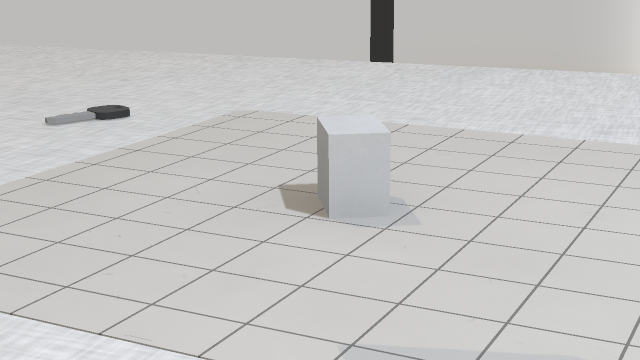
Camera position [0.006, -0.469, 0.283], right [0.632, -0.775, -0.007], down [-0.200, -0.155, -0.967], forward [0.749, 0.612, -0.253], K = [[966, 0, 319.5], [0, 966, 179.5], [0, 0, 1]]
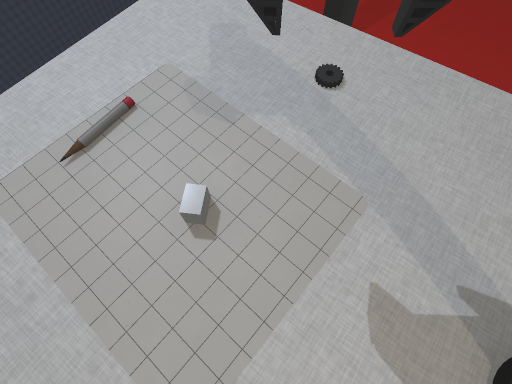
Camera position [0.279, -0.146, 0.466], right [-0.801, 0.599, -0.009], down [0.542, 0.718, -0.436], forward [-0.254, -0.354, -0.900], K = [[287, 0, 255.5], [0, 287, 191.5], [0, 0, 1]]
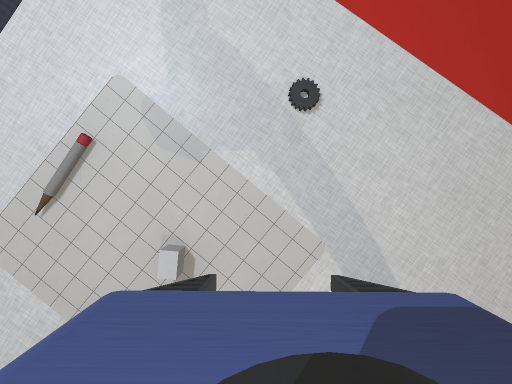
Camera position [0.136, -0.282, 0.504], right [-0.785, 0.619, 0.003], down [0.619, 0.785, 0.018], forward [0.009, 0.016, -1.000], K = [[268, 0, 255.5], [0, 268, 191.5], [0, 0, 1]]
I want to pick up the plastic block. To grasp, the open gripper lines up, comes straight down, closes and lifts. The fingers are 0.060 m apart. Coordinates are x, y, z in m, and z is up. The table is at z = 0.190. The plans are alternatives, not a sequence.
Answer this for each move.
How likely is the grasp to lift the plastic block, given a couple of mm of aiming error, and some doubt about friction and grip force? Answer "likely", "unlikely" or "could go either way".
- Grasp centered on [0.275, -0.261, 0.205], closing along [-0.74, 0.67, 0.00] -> could go either way
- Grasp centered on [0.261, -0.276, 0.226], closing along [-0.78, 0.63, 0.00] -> unlikely
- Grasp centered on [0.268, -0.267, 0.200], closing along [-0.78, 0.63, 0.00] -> likely
